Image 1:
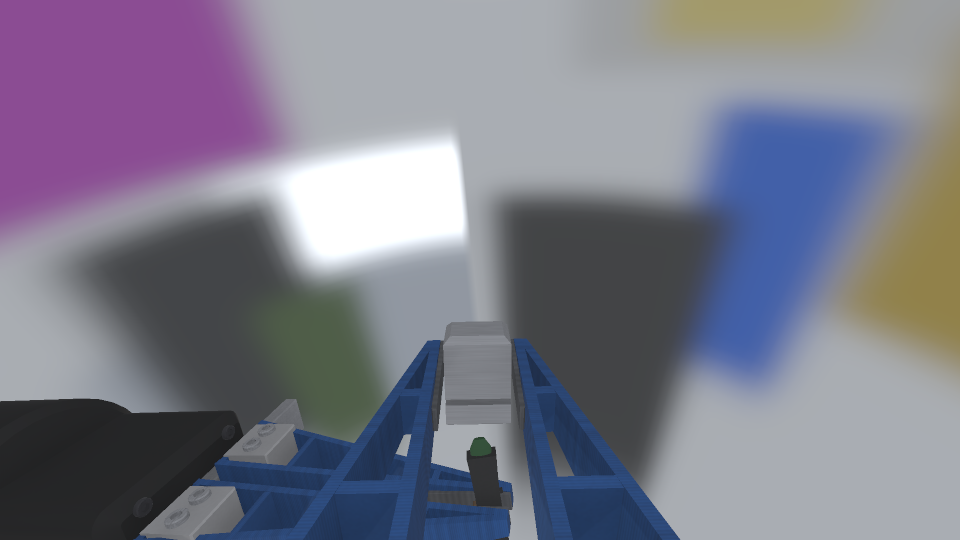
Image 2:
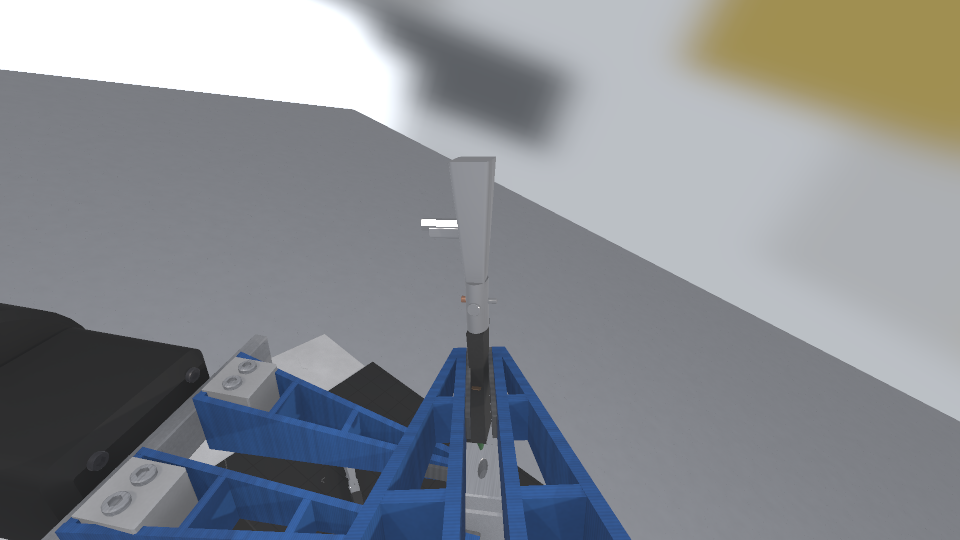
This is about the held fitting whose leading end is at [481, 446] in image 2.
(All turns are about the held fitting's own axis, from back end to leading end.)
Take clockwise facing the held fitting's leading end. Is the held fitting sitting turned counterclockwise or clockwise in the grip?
Counterclockwise
